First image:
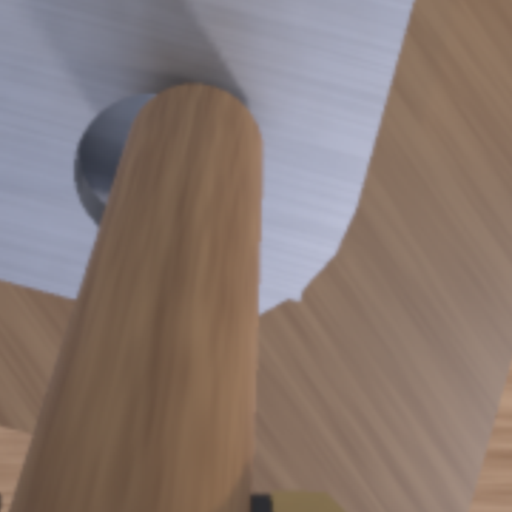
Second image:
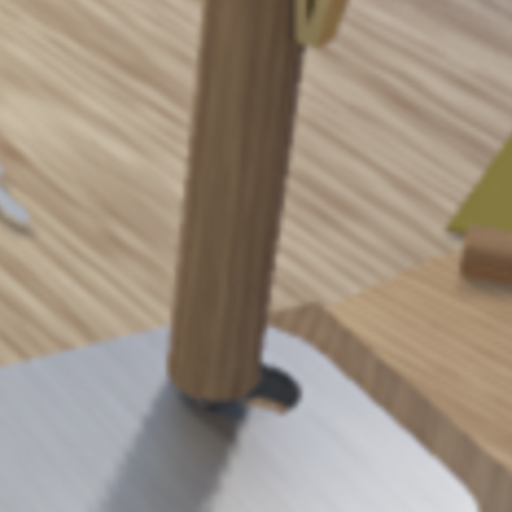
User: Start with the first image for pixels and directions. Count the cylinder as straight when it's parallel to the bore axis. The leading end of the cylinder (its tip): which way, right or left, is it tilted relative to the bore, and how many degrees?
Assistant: Right, 4°

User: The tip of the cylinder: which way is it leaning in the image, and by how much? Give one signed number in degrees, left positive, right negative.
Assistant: -4°

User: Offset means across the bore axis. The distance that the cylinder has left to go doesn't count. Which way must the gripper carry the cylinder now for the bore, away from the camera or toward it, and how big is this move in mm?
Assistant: Away from the camera, 3.5 mm.

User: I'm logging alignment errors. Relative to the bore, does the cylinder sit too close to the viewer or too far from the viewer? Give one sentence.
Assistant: It sits too close to the viewer.

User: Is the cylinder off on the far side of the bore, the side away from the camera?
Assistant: No

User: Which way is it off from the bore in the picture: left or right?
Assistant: Right

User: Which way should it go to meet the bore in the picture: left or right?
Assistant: Left

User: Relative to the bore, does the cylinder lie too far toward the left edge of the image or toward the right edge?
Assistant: It lies too far toward the right edge.
